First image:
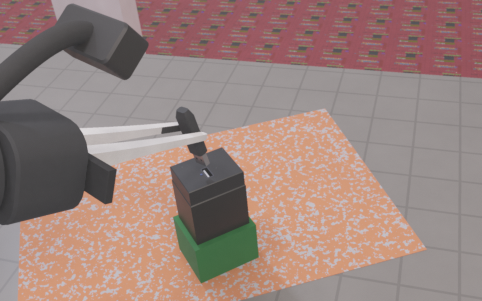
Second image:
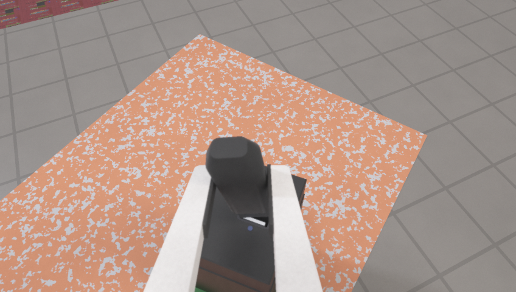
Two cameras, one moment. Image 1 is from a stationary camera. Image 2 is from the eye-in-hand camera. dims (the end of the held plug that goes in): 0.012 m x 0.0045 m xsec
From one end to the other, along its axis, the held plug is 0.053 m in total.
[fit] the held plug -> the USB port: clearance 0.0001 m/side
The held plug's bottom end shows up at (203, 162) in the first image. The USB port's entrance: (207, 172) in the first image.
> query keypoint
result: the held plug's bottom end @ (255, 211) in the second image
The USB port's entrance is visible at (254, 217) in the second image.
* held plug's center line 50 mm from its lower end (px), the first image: (183, 113)
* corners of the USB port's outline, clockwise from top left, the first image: (201, 169), (206, 167), (213, 175), (207, 177)
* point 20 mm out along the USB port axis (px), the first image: (204, 153)
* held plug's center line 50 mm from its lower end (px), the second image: (231, 153)
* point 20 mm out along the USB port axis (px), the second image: (254, 195)
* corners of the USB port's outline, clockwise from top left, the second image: (243, 207), (270, 217), (266, 227), (239, 217)
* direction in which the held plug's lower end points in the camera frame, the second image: [0.12, 0.47, 0.88]
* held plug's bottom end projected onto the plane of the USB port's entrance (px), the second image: (255, 224)
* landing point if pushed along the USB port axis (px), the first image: (204, 174)
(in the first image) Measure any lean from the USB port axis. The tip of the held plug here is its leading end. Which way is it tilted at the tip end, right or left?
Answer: right
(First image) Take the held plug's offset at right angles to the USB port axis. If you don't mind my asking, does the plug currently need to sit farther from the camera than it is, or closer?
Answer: farther
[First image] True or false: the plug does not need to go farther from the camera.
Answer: False
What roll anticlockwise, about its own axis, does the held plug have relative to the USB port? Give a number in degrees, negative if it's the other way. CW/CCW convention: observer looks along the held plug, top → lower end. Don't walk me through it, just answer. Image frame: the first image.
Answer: 21
